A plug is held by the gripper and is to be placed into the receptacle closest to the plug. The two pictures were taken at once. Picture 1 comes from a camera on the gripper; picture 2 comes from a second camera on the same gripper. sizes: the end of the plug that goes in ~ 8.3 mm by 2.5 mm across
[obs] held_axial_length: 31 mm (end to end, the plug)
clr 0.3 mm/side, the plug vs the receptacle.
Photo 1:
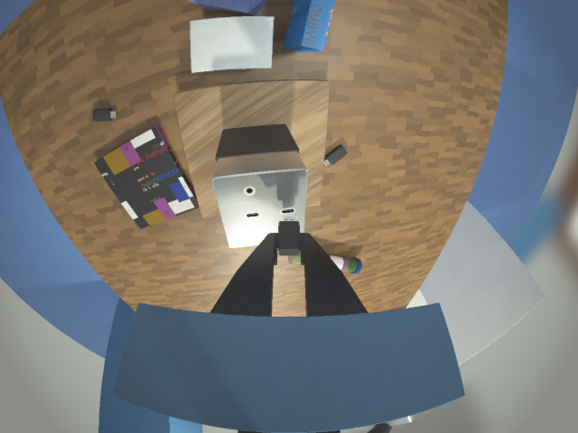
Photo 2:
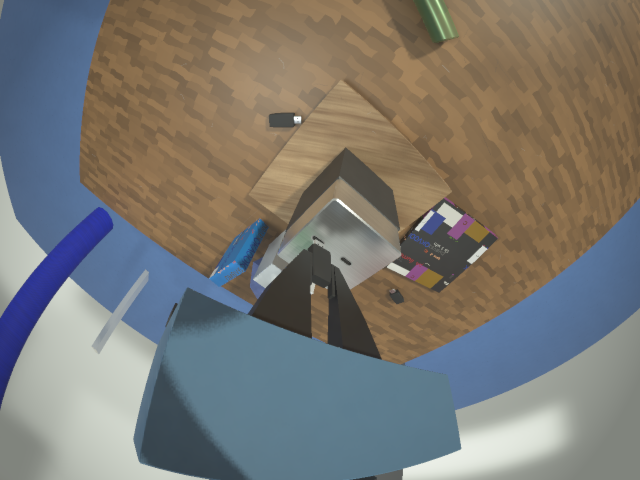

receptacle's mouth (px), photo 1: [287, 211]
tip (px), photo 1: [289, 217]
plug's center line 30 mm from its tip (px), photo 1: [289, 250]
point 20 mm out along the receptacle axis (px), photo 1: [293, 230]
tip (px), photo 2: [319, 242]
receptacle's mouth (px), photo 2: [318, 240]
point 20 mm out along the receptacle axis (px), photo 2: [312, 260]
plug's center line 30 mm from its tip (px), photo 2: [319, 279]
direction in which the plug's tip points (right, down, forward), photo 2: [0.00, -0.67, 0.74]
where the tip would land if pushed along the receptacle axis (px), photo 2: [320, 238]
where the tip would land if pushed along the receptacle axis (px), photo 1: [287, 213]
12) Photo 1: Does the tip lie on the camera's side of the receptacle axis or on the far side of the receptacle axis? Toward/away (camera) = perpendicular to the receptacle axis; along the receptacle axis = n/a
far side
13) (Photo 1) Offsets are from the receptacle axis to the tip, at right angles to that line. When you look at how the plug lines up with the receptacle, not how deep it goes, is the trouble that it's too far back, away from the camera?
Yes
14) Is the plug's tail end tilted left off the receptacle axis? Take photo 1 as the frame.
yes
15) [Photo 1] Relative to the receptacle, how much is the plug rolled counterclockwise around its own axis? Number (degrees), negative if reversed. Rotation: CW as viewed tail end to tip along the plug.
0
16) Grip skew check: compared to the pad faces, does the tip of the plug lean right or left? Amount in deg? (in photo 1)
0°
